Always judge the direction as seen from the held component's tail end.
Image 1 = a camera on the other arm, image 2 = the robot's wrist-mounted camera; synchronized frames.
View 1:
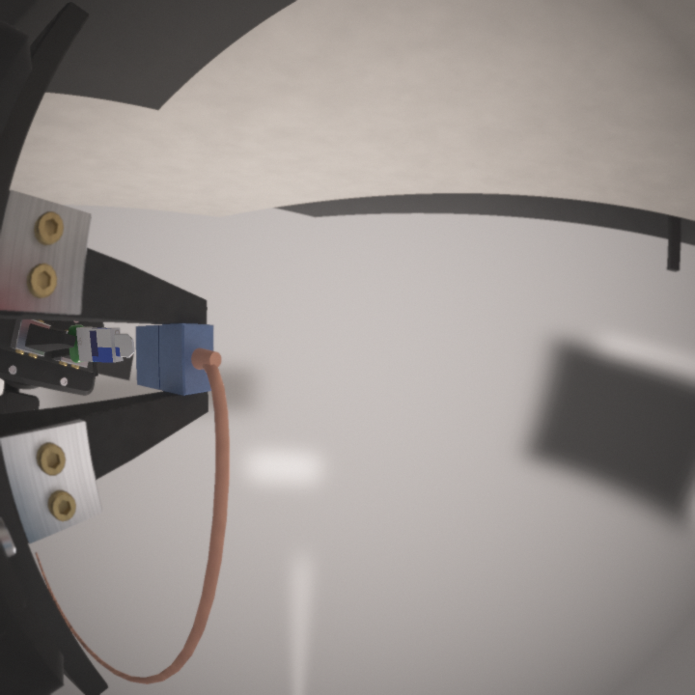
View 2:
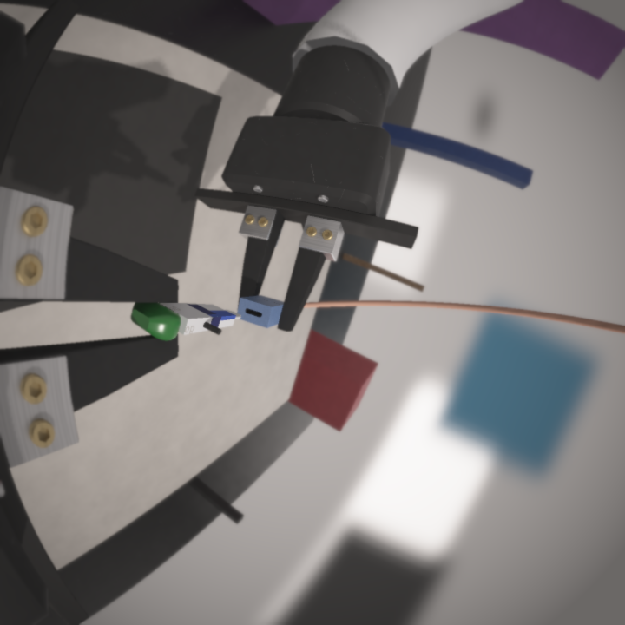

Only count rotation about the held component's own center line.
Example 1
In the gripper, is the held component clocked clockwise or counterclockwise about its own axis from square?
Clockwise

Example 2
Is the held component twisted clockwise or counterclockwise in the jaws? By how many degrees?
Clockwise, 21°
